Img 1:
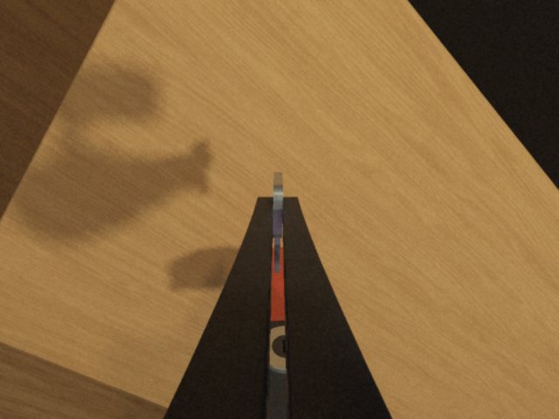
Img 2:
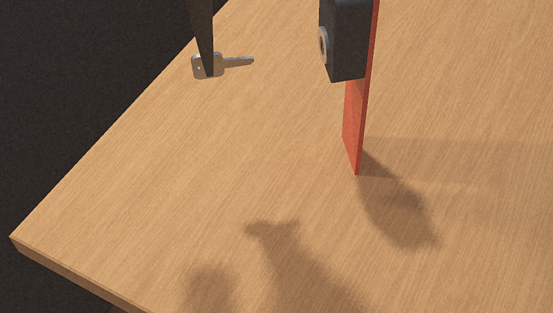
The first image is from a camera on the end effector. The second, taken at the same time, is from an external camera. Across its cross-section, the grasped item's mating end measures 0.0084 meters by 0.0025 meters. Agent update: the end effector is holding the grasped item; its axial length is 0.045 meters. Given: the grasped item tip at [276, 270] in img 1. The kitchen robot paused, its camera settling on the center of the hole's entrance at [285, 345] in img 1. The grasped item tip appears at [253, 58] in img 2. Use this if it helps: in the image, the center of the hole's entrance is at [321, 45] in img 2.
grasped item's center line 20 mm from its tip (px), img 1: [277, 233]
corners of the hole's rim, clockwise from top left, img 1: [282, 339], [287, 339], [288, 352], [283, 353]
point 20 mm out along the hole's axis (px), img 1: [285, 318]
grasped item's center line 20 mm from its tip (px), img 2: [226, 62]
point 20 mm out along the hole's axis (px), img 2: [295, 49]
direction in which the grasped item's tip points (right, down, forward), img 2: [0.98, -0.16, 0.09]
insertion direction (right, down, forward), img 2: [0.98, -0.17, 0.10]
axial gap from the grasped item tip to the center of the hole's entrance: 51.6 mm
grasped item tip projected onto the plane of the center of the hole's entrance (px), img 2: [323, 48]
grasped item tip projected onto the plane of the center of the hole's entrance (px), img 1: [276, 348]
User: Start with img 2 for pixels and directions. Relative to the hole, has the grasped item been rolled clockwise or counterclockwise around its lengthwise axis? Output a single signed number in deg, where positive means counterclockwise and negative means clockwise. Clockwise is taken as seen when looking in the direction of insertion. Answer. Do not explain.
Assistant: -3
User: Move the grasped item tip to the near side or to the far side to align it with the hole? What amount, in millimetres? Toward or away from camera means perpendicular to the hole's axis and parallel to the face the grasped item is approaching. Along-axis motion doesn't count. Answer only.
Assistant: 4.4 mm to the far side
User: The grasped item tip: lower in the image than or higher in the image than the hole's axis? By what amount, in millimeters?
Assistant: 1.9 mm lower
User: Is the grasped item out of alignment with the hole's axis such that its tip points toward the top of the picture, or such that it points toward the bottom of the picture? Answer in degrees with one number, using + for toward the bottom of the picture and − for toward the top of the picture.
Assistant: 0
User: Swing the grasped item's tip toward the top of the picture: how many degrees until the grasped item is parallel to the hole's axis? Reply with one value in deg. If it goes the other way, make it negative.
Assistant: 0
